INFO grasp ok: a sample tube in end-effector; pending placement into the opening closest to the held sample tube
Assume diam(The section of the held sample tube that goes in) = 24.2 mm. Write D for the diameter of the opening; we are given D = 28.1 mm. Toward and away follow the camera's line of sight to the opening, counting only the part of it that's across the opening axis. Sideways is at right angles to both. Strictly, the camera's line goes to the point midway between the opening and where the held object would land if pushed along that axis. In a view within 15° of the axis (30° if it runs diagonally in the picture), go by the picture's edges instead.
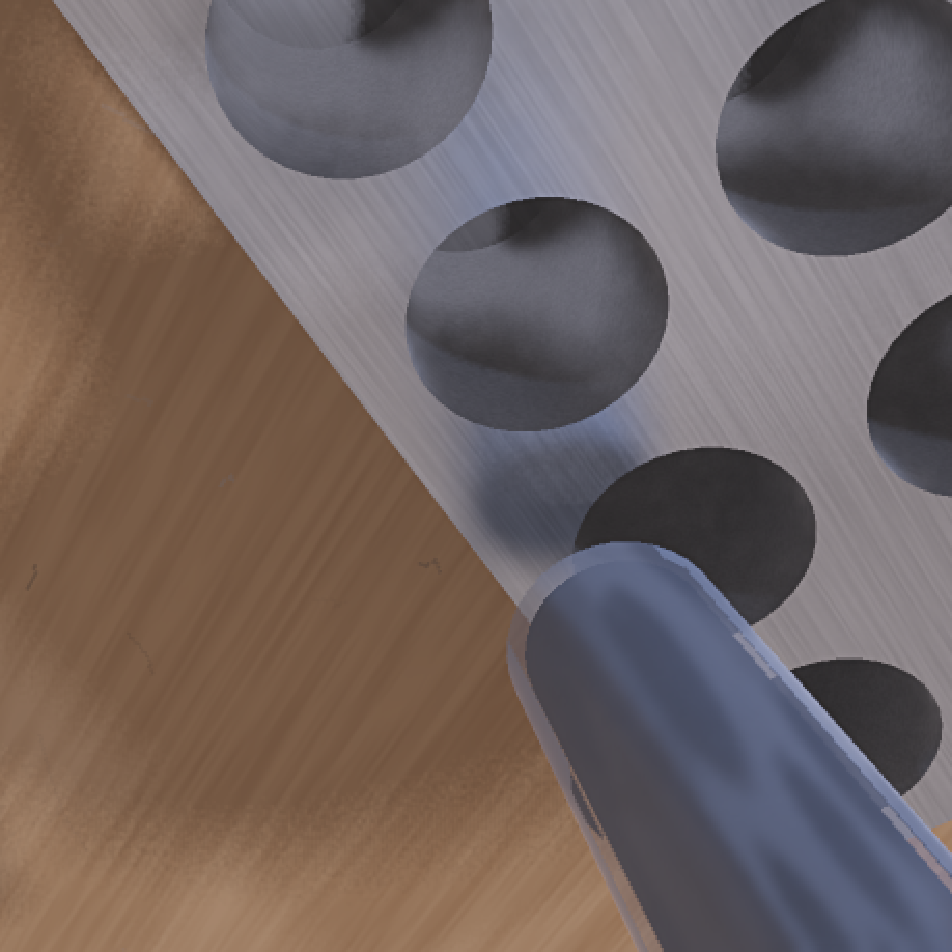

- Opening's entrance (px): (693,550)
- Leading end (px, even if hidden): (614,641)
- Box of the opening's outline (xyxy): [573, 447, 816, 645]
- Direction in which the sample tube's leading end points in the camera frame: [-0.02, -0.23, 0.97]
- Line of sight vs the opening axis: 40 deg
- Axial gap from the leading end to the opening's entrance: 13 mm
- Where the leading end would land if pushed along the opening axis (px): (587,571)
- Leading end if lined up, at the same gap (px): (729,618)
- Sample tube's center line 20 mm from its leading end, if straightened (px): (667,776)
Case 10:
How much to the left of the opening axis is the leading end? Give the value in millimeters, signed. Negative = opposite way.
12
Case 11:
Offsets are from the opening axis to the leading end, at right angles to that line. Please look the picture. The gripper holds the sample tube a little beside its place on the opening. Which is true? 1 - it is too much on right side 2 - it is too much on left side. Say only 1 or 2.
2
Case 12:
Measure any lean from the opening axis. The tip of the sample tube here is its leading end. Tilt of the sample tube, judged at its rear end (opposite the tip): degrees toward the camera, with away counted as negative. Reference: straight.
11°
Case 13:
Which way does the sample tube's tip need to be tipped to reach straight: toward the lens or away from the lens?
Toward the lens, by 11°.
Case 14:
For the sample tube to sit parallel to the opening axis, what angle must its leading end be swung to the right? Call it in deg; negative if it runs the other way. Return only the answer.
7
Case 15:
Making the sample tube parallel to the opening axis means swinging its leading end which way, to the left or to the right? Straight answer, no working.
Right
